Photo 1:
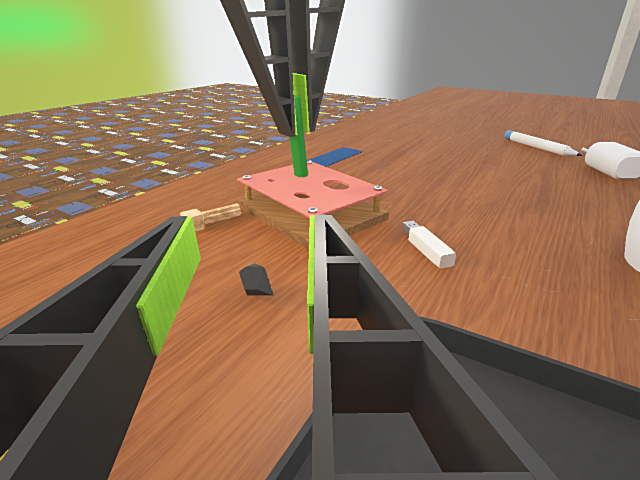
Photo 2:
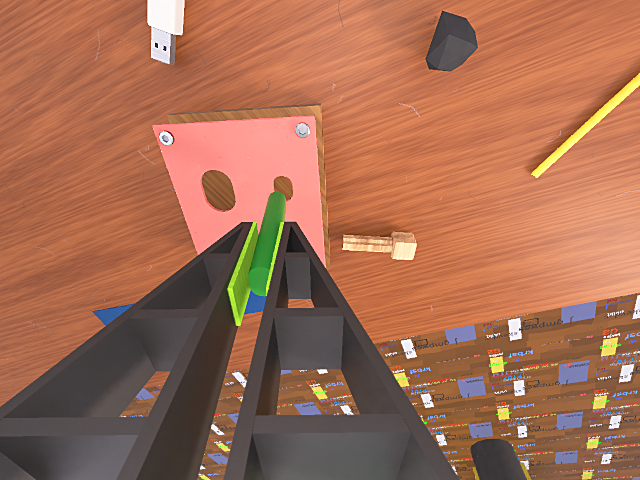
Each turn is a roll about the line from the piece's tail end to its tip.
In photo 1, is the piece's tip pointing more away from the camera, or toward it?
Away
